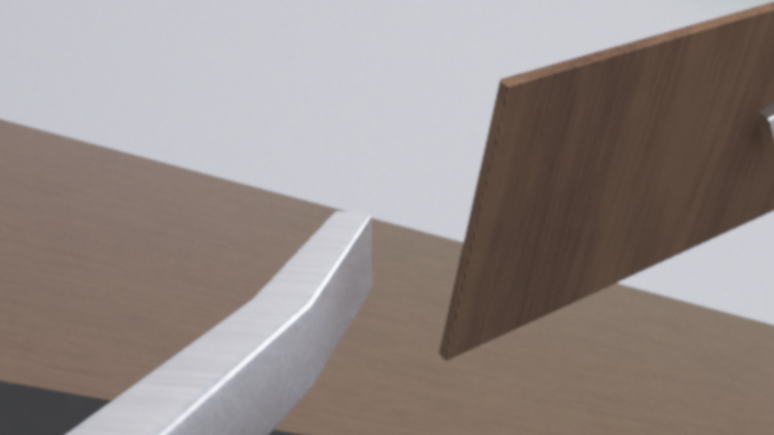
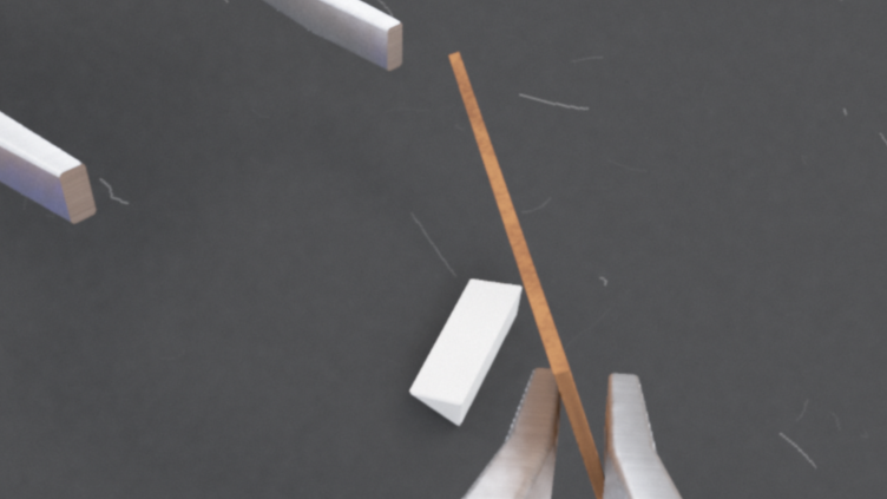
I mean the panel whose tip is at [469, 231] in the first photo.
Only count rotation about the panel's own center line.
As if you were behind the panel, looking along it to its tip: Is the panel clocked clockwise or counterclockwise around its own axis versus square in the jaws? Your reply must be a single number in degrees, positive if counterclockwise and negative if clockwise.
+16
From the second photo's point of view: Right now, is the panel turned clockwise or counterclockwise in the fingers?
Counterclockwise
